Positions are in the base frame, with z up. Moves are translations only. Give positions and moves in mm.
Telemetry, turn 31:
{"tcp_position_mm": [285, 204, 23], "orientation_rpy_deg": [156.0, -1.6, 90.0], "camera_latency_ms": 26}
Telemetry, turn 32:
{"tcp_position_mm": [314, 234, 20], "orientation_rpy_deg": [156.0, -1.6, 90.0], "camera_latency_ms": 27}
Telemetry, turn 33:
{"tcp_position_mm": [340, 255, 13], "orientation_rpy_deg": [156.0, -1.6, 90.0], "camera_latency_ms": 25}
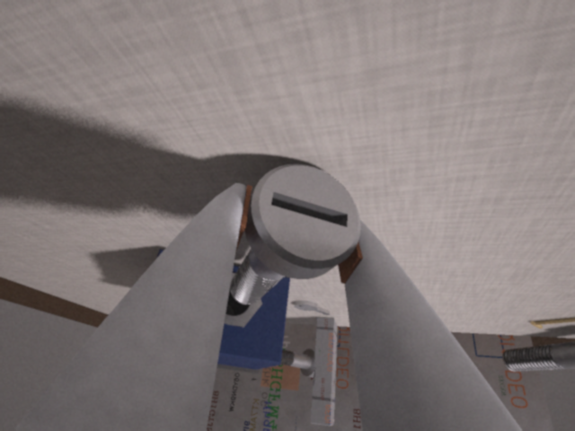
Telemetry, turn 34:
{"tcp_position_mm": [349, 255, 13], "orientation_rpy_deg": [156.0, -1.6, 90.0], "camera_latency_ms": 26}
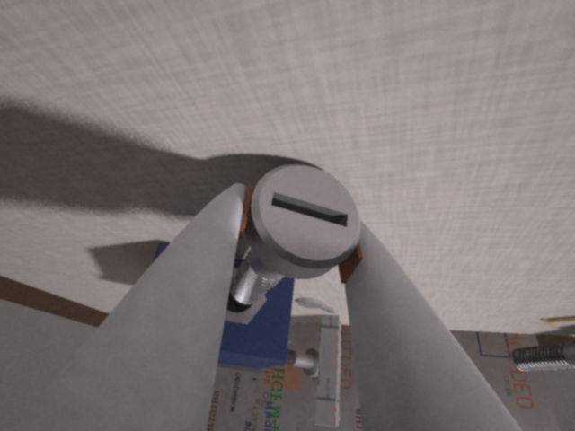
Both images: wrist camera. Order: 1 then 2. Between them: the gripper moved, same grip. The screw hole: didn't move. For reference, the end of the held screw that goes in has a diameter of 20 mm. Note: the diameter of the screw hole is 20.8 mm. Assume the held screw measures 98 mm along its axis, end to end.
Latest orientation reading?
[156.0, -1.6, 90.0]

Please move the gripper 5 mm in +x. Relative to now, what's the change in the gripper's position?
[5, 0, 0]
